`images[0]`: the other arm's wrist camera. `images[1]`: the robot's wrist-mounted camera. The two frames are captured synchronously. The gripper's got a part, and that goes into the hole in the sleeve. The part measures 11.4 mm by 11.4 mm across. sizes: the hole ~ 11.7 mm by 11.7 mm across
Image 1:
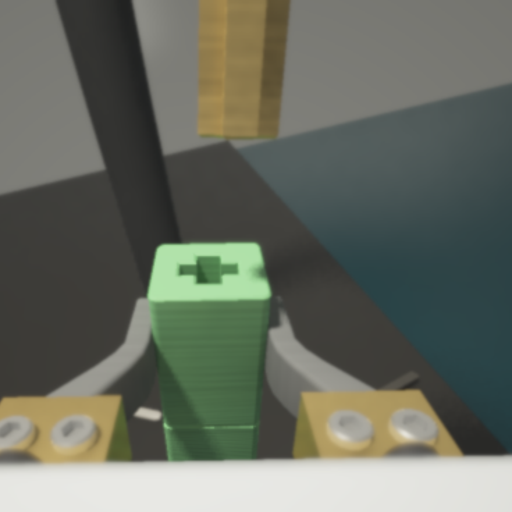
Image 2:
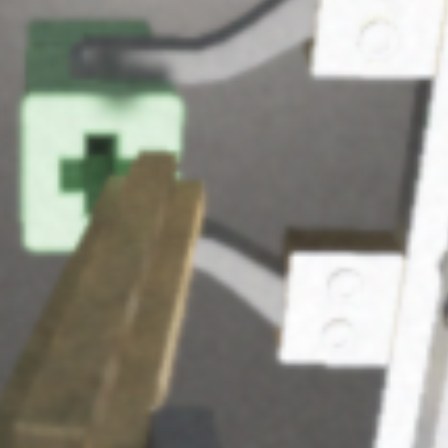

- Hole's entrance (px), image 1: [208, 267]
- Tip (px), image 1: [236, 137]
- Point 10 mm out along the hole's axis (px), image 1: [207, 218]
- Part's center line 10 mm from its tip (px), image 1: [240, 56]
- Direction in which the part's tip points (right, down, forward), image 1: [-0.02, 0.88, 0.47]
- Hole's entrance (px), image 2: [101, 175]
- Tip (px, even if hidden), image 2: [156, 196]
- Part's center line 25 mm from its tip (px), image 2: [135, 257]
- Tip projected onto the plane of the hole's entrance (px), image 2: [142, 143]
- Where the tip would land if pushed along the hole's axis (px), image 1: [233, 282]
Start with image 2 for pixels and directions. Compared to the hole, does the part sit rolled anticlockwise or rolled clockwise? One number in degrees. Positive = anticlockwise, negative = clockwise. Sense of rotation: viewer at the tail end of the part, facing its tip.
0
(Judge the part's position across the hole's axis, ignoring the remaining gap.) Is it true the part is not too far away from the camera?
Yes
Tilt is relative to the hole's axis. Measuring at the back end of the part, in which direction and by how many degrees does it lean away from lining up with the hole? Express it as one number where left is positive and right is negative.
+9°
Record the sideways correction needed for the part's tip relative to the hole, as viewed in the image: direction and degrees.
Left, 9°
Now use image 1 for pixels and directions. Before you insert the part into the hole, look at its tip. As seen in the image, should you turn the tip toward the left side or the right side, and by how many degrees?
The right side, 2 degrees
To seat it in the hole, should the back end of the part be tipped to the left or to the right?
left
